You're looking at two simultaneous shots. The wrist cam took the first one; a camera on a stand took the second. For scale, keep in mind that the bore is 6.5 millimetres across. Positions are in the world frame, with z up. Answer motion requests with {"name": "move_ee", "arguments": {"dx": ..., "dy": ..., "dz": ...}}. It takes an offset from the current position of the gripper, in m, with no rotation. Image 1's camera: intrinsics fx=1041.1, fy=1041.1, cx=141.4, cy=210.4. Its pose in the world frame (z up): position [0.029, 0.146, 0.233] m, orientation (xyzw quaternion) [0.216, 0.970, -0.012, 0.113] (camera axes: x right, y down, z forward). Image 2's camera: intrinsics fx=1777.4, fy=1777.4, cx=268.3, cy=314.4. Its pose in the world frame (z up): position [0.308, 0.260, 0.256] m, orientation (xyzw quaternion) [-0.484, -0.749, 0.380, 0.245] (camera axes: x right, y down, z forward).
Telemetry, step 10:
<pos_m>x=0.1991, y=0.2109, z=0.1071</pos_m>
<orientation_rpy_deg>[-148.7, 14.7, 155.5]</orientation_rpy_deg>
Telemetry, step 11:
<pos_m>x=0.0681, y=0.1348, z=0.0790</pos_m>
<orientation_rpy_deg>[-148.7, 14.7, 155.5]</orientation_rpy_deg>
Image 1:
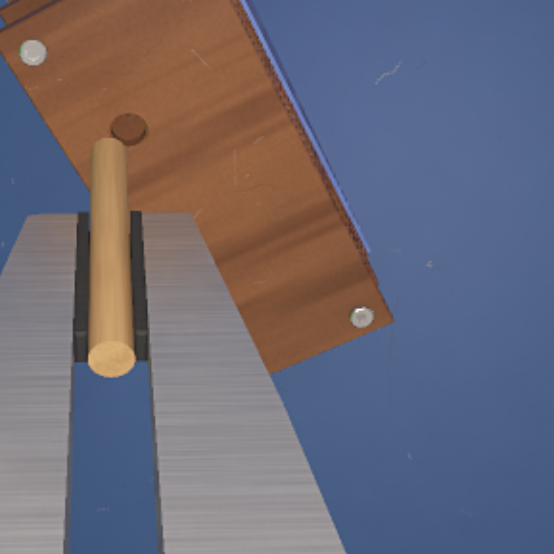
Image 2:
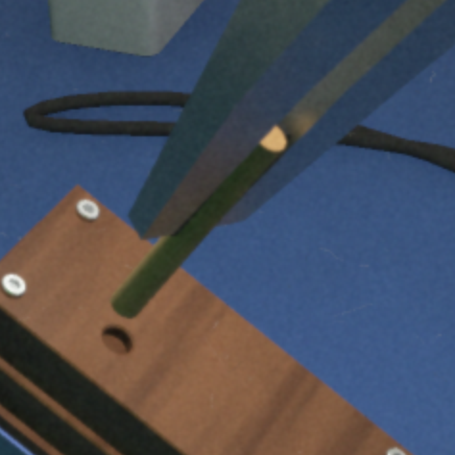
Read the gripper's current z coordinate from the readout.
0.0790

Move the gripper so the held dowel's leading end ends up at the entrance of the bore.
{"name": "move_ee", "arguments": {"dx": -0.0026, "dy": -0.0035, "dz": -0.0112}}

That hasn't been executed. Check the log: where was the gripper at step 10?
x=0.1991, y=0.2109, z=0.1071
